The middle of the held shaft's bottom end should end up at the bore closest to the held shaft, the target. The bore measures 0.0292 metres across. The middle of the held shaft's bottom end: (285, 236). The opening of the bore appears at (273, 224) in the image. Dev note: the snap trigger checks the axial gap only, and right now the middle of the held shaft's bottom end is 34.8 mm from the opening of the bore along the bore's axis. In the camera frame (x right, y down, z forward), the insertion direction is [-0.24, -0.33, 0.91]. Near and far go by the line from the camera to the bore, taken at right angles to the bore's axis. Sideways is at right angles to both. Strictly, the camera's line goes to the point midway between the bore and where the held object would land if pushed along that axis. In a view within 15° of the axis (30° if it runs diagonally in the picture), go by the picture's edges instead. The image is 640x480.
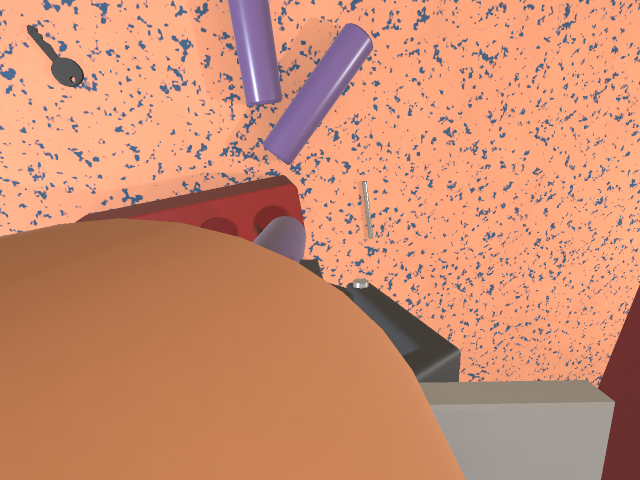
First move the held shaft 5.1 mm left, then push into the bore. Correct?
No. Swing the held shaft's back end 9° right and 12° away from the camera, pivoting on its tip. Then make that move, and push it straight in.
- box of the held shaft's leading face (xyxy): [268, 218, 303, 253]
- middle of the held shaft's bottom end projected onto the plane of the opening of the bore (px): (279, 222)
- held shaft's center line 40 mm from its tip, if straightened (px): (296, 257)
